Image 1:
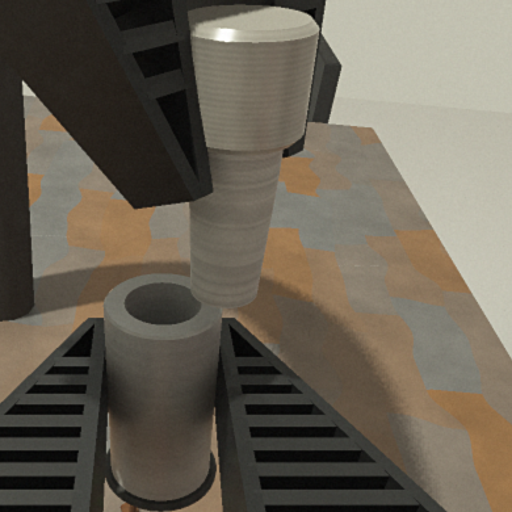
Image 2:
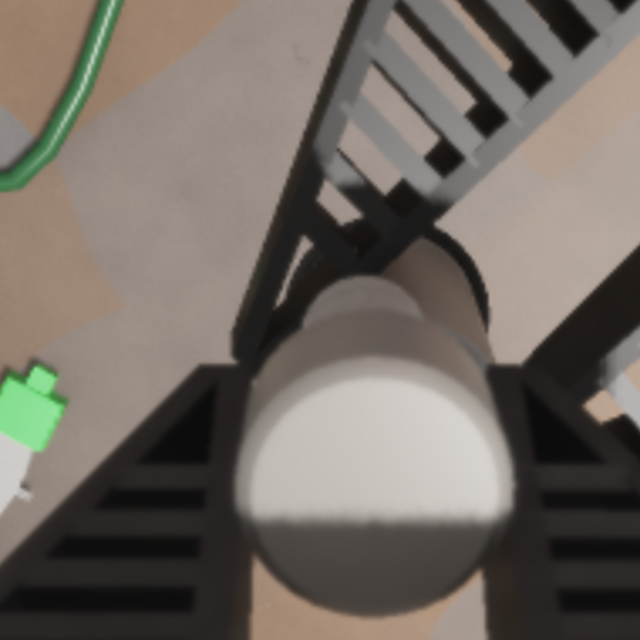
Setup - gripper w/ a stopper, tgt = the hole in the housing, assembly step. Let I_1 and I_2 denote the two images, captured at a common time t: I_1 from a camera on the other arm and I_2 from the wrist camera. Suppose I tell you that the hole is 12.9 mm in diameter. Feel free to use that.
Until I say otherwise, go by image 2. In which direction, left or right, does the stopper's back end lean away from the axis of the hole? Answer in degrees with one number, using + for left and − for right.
0.0
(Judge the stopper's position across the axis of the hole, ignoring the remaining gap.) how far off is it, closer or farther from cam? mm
closer, 10 mm
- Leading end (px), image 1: (223,290)
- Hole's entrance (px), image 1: (162,302)
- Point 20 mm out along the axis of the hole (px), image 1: (164,189)
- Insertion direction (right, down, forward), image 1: [0.00, 0.79, 0.61]
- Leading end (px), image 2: (363,336)
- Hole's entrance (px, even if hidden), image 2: (399,428)
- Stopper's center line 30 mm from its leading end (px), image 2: (371,452)
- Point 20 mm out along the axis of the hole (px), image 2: (409,508)
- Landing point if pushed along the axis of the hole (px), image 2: (362,321)
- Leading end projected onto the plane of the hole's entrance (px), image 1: (221,317)
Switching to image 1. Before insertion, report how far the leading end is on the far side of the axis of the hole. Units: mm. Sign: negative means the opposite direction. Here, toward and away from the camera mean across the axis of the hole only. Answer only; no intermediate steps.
-4
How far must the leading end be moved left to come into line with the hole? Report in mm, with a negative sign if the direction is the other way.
10
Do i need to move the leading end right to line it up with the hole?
No
